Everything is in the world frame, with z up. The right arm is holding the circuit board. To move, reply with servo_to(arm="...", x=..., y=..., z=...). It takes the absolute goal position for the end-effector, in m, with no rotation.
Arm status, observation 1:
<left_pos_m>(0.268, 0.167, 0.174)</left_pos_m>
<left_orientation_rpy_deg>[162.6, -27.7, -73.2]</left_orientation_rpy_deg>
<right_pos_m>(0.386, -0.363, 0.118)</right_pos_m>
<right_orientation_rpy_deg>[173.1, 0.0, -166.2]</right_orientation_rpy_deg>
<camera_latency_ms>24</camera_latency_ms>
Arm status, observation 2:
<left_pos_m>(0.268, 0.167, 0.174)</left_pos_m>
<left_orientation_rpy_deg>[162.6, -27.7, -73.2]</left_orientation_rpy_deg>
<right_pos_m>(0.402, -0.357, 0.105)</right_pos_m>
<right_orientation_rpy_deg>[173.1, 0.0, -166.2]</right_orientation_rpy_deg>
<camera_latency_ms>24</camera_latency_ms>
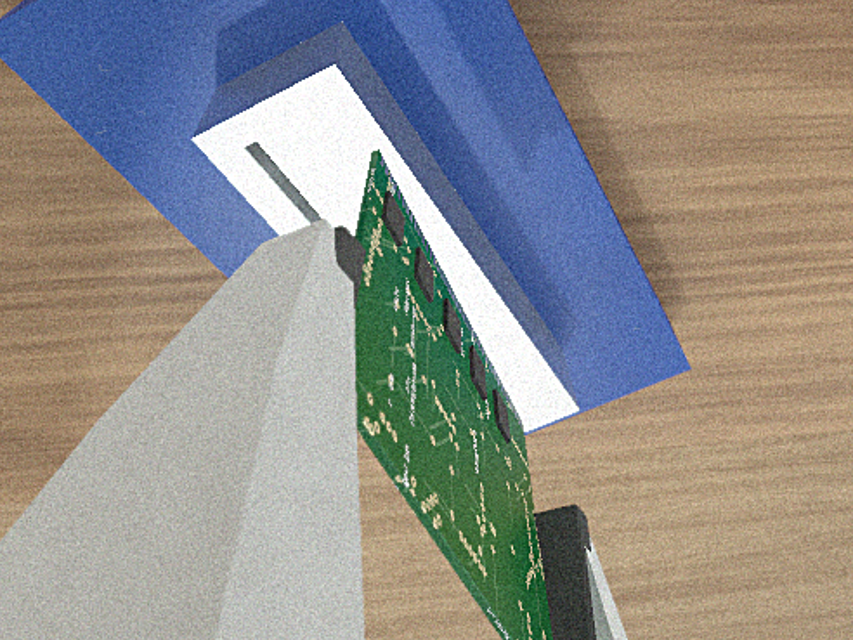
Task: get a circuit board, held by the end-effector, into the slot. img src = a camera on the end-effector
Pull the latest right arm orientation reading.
[173.1, 0.0, -166.2]
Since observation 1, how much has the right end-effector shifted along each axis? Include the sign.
(0.016, 0.006, -0.013)
